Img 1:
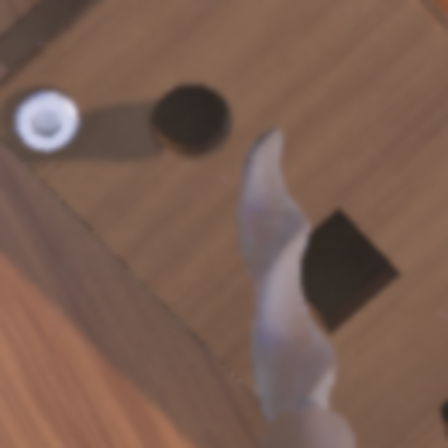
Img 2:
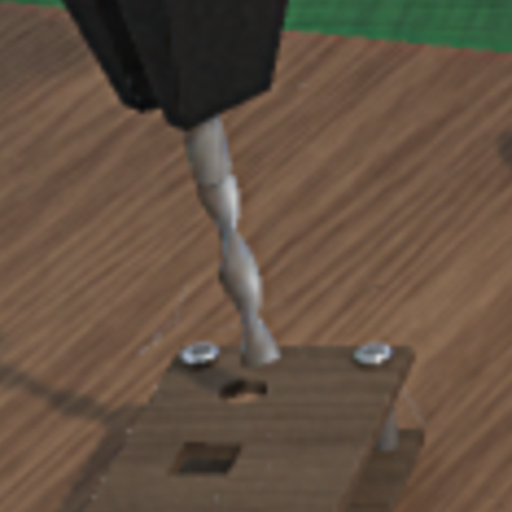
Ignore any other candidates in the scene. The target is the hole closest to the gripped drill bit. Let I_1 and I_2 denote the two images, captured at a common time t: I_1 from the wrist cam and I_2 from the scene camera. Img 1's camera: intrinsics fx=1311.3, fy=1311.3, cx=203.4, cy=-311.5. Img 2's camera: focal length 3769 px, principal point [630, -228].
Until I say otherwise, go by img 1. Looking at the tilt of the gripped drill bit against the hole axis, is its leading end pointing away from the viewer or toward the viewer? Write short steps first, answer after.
Leading end at [262, 155]
30 mm back along its center line: [298, 387]
If it were straight, that would be at [297, 345]
The difference has a component of 42.4 px away from the viewer
At about 12.46 px/mm, that's 42.4 / 12.46 = 3.4 mm
Its rear end leans asin(3.4 / 30) = 7° that way, so its leading end points toward the viewer
=> toward

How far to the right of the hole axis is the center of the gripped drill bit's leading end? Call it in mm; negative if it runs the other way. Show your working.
Leading end at [262, 155], hole at [190, 122]
Gap along the axis ≈ 8.0 mm
Pushed straight in, it lands at [255, 118]
Its miss has a component of 65.0 px to the right
Scale that way ≈ 9.72 px/mm
Offset = 65.0 / 9.72 = 6.7 mm
=> +6.7
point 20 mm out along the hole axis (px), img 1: [198, 224]
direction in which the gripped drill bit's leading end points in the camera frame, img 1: [-0.05, -0.23, 0.97]
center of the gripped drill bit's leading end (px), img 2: [260, 360]
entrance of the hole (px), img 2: [242, 391]
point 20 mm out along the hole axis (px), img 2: [228, 283]
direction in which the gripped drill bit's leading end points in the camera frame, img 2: [0.18, 0.91, 0.39]
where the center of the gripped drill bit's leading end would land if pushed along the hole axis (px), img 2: [265, 403]

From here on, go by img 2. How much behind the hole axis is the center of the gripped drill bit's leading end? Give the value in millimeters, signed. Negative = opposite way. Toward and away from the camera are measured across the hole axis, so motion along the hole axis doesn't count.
-5.7

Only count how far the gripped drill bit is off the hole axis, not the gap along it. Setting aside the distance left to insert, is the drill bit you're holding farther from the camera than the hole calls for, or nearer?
Nearer

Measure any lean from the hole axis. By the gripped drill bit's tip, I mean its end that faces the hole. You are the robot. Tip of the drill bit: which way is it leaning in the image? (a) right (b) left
a

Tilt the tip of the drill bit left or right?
Left
